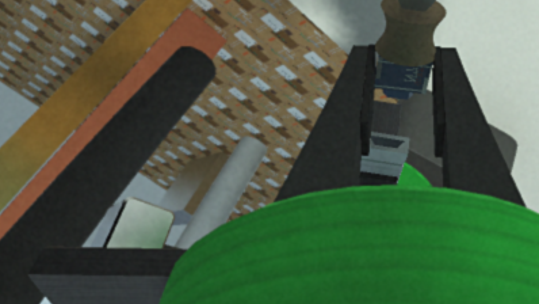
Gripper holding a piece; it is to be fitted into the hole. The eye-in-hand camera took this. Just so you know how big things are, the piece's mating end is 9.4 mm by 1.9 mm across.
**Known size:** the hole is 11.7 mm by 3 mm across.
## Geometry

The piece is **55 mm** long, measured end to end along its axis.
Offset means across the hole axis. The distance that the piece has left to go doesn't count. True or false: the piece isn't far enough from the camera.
False
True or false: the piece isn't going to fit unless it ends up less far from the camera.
True
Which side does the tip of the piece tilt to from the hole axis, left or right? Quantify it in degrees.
right, 3.3°
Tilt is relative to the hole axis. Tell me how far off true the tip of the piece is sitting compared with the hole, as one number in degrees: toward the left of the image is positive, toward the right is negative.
-3.3°
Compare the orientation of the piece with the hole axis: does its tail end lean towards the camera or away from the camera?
away
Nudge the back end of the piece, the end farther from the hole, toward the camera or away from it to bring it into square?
Toward the camera
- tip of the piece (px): (397, 96)
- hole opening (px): (386, 142)
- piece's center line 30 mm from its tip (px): (411, 18)
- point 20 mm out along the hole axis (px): (395, 109)
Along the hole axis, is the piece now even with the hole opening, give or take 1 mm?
no
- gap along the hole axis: 12 mm
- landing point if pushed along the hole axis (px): (392, 116)
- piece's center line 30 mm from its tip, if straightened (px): (413, 36)
